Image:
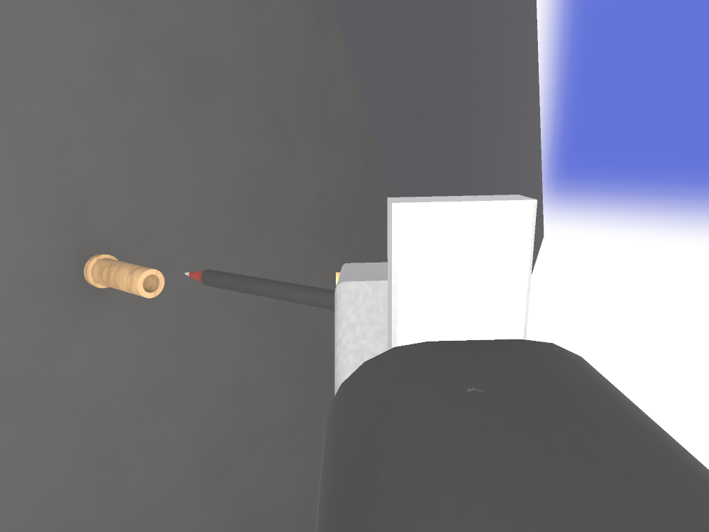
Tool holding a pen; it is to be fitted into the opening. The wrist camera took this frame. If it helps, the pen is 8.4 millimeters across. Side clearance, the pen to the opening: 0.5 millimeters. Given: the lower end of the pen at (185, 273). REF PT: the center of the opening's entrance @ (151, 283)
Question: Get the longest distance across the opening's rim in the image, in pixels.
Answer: 19 px
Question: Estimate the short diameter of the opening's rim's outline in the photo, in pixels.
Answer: 16 px
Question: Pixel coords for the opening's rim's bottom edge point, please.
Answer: (148, 292)
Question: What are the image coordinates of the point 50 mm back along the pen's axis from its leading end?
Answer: (258, 286)
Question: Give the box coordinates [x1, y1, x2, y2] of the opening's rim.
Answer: [142, 274, 159, 292]
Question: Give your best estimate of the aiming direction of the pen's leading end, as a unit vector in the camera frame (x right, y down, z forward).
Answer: [-0.86, -0.11, 0.50]
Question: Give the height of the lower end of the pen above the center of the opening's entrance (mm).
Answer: 10.0 mm
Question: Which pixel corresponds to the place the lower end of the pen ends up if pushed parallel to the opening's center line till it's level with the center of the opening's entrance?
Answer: (173, 270)
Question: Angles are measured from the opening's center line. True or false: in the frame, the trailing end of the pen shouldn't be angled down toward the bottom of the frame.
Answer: False
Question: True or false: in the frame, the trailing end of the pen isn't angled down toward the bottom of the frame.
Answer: True
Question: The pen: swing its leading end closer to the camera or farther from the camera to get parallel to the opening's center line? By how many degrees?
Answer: Farther, 1 degree
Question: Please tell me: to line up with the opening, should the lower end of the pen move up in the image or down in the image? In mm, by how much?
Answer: Down, 9.1 mm
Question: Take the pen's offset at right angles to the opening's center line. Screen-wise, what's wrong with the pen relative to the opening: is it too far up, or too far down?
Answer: It's too far up on the screen.
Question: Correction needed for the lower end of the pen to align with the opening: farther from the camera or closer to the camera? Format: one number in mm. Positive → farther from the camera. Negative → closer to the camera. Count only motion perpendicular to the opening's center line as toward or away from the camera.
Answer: -10.0
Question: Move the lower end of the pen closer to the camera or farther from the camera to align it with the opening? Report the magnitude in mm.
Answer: Closer, 10.0 mm
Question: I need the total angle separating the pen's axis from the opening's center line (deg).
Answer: 2 degrees
